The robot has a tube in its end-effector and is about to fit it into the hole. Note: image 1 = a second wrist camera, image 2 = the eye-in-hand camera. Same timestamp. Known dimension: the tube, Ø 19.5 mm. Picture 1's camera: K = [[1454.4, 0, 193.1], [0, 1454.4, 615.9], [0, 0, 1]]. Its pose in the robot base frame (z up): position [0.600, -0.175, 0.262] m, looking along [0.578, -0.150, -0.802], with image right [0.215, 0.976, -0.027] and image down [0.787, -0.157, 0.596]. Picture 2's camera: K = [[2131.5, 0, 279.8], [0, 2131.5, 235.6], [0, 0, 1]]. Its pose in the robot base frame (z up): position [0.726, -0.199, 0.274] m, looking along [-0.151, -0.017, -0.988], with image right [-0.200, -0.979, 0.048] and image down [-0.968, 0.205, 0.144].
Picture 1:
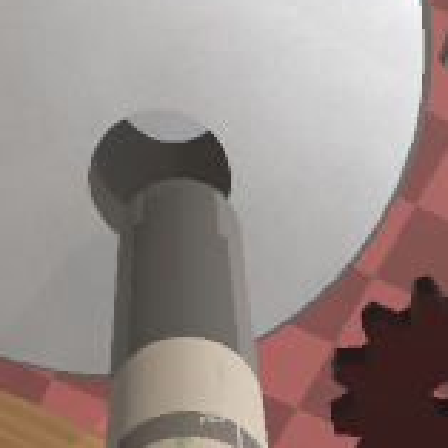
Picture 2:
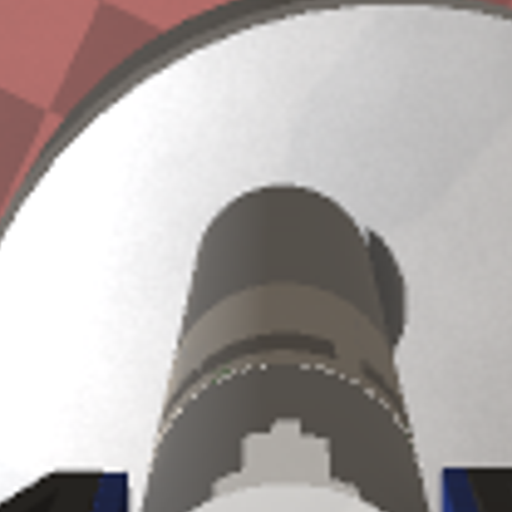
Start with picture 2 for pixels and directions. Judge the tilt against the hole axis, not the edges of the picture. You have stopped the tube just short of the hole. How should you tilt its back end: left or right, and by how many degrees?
Right, 3°
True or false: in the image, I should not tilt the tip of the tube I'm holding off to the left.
False
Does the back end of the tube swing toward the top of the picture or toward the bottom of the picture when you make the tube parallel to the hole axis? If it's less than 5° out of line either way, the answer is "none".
none
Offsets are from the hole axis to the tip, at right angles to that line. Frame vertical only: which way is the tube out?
Toward the top
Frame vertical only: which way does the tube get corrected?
Toward the bottom
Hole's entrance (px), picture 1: (160, 181)
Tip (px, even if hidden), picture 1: (179, 235)
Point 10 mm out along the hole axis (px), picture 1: (157, 203)
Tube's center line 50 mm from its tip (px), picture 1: (184, 374)
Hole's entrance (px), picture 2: (307, 305)
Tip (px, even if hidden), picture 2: (282, 269)
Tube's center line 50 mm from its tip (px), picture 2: (283, 371)
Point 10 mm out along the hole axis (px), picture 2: (313, 321)
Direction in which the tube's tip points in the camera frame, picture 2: [0.00, -0.17, 0.99]
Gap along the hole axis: 9 mm
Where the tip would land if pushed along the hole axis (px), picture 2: (278, 257)
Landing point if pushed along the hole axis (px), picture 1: (181, 215)
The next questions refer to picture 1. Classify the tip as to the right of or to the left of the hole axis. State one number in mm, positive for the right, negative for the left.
+4
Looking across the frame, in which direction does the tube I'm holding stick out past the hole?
To the right.
